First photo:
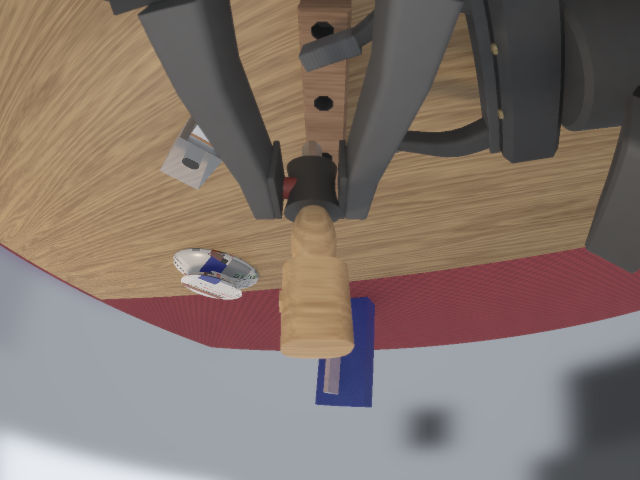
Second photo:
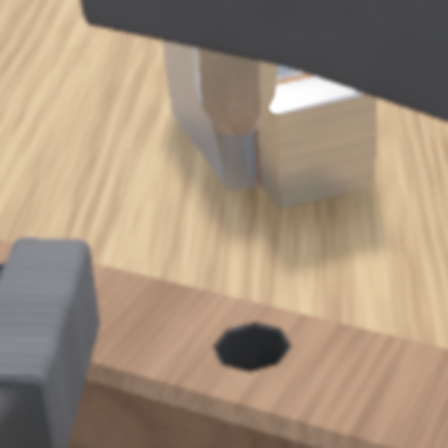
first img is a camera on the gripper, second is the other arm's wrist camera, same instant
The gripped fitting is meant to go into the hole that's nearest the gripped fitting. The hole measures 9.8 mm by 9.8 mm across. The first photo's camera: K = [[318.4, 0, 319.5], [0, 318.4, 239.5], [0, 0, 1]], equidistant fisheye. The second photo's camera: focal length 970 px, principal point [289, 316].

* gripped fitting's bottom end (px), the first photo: [311, 144]
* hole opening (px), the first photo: [323, 103]
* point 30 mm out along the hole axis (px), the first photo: [319, 138]
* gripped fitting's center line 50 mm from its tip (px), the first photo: [313, 223]
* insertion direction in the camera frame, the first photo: [0.08, -0.86, 0.50]
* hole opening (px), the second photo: [252, 346]
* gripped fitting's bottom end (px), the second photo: [237, 122]
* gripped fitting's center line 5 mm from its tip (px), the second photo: [236, 88]
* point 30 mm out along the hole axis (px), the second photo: [235, 161]
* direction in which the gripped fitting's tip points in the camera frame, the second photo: [-0.01, 0.69, 0.72]
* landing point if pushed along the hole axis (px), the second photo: [254, 329]
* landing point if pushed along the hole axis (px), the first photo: [317, 105]
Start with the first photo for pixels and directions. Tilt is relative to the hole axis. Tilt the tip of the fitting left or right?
Right
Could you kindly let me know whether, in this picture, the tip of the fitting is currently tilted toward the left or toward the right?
The tip is tilted toward the left.
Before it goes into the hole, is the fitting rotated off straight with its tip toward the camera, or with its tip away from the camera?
It's rotated with its tip away from the camera.
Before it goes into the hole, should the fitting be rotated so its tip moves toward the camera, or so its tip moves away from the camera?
It should be rotated so its tip moves toward the camera.
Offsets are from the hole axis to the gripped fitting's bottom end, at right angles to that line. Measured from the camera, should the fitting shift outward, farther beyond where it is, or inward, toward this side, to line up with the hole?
Inward
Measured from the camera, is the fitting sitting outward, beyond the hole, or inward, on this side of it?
Outward
